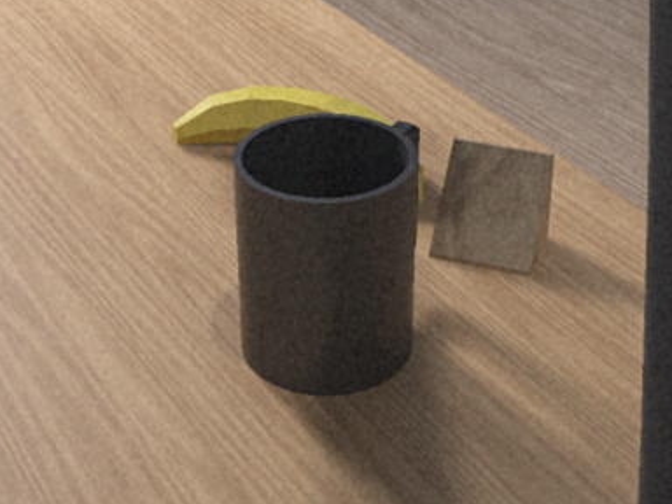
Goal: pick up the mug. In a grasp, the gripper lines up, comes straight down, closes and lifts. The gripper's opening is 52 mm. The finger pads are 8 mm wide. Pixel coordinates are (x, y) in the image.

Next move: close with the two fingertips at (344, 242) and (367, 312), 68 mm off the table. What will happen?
It's held firmly, and lifts cleanly.
